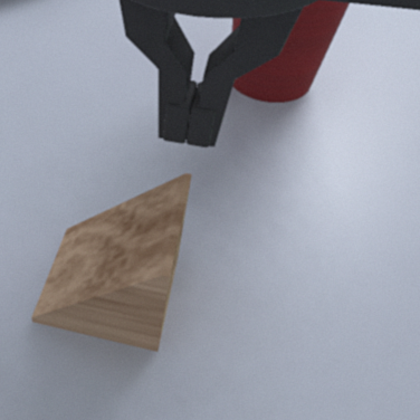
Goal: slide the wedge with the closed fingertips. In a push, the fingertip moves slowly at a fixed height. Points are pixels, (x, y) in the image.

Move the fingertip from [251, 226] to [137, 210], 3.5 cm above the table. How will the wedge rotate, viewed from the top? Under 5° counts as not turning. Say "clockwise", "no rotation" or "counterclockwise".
counterclockwise
